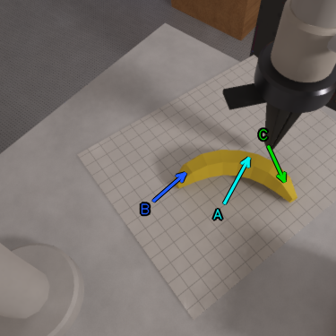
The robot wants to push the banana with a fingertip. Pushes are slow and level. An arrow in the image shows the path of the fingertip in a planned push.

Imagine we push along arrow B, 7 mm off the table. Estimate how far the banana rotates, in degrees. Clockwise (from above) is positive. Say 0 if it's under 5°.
8
